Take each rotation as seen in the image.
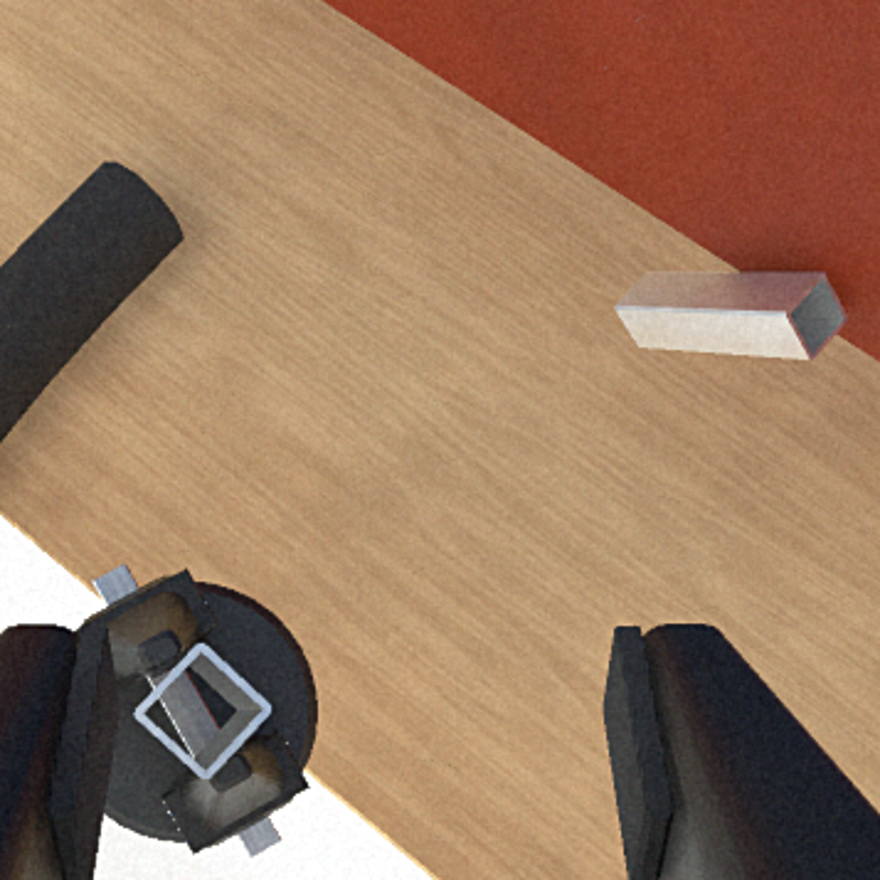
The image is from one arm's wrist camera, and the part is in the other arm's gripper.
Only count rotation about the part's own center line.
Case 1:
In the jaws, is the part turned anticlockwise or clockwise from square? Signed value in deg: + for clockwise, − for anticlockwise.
-18

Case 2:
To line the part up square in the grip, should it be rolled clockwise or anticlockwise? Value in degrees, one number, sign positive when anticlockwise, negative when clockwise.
-18
